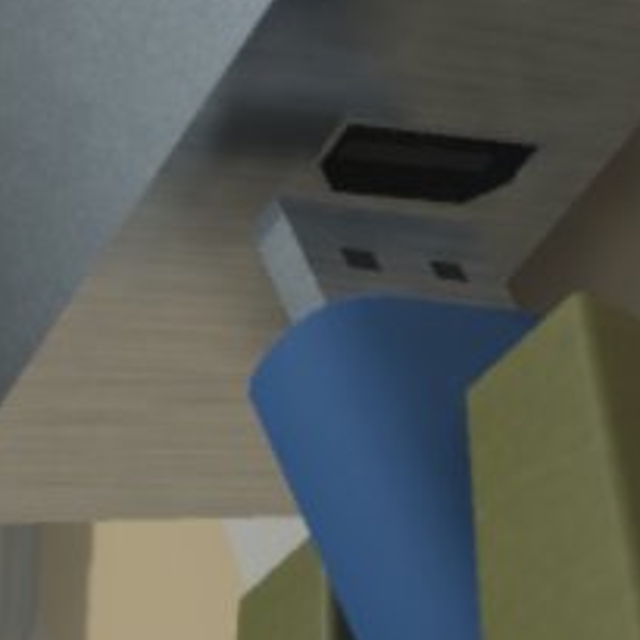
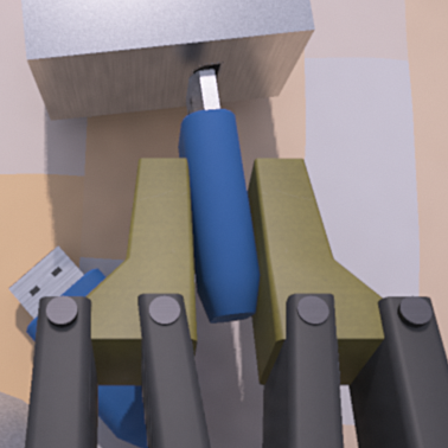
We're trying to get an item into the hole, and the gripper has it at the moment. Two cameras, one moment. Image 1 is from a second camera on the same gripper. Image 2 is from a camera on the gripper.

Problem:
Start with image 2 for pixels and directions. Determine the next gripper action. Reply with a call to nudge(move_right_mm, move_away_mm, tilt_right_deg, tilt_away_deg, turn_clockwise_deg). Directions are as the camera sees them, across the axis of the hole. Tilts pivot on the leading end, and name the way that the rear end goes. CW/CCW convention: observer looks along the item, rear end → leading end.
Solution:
nudge(1.3, 5.9, 0, 4, 0)
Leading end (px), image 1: [354, 235]
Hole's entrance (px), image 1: [422, 166]
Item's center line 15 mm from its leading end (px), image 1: [457, 448]
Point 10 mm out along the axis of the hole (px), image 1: [499, 300]
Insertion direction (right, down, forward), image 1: [-0.40, -0.82, 0.40]
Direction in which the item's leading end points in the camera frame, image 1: [-0.34, -0.83, 0.44]
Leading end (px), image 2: [198, 87]
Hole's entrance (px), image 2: [204, 80]
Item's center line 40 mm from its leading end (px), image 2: [227, 291]
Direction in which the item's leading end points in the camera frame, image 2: [-0.11, -0.97, 0.24]
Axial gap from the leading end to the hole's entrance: 3.7 mm
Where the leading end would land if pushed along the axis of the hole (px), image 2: [196, 69]
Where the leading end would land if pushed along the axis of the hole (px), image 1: [327, 185]
